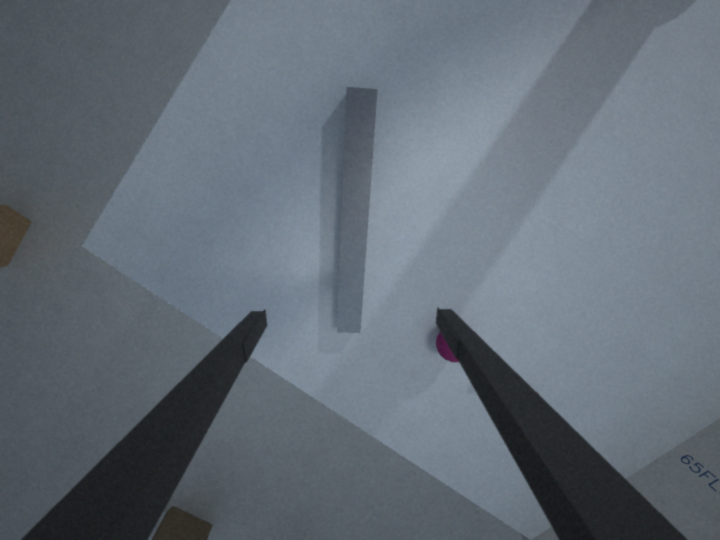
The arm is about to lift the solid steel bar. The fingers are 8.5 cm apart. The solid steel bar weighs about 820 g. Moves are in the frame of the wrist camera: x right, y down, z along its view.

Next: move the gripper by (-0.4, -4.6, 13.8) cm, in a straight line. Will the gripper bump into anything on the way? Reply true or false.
false
